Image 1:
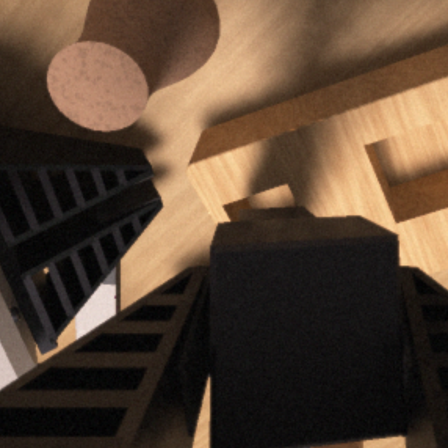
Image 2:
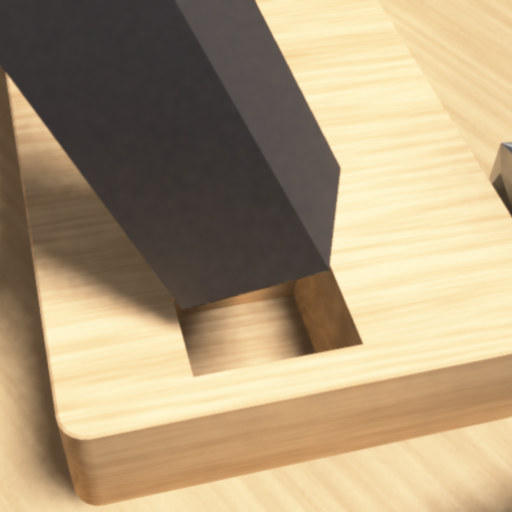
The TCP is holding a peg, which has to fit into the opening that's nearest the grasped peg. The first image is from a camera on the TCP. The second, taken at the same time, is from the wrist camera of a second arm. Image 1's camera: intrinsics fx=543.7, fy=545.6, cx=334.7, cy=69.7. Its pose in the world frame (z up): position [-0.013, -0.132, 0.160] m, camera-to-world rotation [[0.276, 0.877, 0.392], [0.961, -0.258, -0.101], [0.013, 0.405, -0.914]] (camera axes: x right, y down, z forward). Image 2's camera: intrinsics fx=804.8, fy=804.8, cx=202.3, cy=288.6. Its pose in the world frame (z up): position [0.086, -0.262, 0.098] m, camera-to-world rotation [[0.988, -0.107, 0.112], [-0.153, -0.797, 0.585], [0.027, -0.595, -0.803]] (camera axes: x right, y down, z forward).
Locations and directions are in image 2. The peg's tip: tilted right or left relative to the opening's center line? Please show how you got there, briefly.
Tip at (266, 242)
30 mm back along its center line: (162, 74)
If it were straight, that would be at (289, 79)
The difference has a component of 130.6 px left
At about 8.13 px/mm, that's 130.6 / 8.13 = 16.1 mm
Its rear end leans asin(16.1 / 30) = 32° that way, so its tip points right
Answer: right
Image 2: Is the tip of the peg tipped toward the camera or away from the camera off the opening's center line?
toward
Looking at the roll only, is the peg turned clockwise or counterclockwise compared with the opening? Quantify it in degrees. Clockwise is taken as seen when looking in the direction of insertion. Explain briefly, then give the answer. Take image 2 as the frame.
Across its tip, its midline runs from (207, 260) to (331, 223)
Matched to the opening, that would run from (206, 276) to (328, 208)
So it's rolled about 22° clockwise
Answer: clockwise, 22°
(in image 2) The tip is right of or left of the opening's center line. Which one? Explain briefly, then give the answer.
Tip at (266, 242), opening at (255, 290)
Gap along the axis ≈ 9.2 mm
Pushed straight in, it lands at (261, 280)
Its miss has a component of 4.1 px right
Scale that way ≈ 6.41 px/mm
Offset = 4.1 / 6.41 = 0.6 mm
Answer: right
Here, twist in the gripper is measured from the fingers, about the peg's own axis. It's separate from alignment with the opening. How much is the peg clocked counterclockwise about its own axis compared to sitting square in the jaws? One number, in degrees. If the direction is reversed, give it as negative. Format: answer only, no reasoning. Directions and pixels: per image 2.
2
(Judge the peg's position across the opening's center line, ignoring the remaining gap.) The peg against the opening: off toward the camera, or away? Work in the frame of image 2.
away
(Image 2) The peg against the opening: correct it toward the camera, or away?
toward the camera
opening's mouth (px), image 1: (268, 221)
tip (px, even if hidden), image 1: (271, 240)
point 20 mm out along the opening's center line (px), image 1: (262, 260)
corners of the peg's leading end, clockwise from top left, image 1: (242, 212), (299, 209), (301, 268), (242, 272)
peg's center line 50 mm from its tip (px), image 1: (282, 269)
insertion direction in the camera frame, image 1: [-0.01, -0.40, 0.91]
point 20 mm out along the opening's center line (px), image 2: (267, 203)
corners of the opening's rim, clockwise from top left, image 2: (157, 241), (309, 216), (363, 344), (193, 377)
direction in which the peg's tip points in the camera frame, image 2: [0.48, 0.68, 0.54]
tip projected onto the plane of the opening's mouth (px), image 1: (274, 223)
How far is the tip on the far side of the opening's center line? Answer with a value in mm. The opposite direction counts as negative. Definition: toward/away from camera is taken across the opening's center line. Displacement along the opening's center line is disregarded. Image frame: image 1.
0.3
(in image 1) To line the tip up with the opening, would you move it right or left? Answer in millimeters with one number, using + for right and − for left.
-2.2
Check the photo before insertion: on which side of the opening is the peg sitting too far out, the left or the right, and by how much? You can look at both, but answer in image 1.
The right, 2.2 mm
